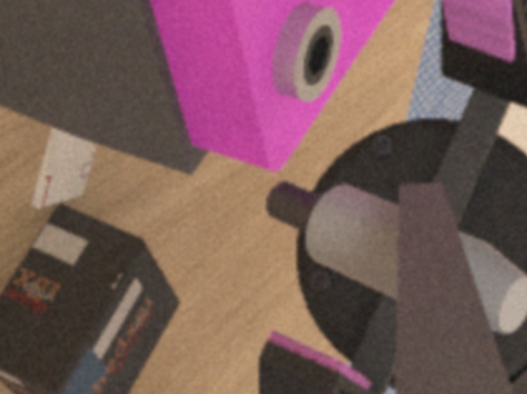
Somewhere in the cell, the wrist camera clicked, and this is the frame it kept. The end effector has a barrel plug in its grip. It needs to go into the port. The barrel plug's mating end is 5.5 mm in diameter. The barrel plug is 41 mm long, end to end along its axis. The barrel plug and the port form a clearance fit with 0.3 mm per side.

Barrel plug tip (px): (275, 197)
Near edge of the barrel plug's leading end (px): (267, 195)
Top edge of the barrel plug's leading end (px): (280, 184)
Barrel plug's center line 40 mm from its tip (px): (512, 303)
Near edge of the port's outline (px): (310, 51)
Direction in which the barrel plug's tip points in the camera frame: [-0.75, -0.27, 0.60]
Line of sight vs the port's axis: 66.1°
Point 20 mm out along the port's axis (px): (440, 89)
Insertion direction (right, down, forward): [-0.89, -0.26, 0.37]
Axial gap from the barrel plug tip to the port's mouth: 5 mm
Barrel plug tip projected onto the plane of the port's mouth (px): (243, 186)
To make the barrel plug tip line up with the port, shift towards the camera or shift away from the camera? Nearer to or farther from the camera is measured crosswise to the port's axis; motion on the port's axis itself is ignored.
Away
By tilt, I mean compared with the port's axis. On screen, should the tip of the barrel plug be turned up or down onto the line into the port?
down
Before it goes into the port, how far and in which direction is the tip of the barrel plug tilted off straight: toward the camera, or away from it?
15.2° away from the camera
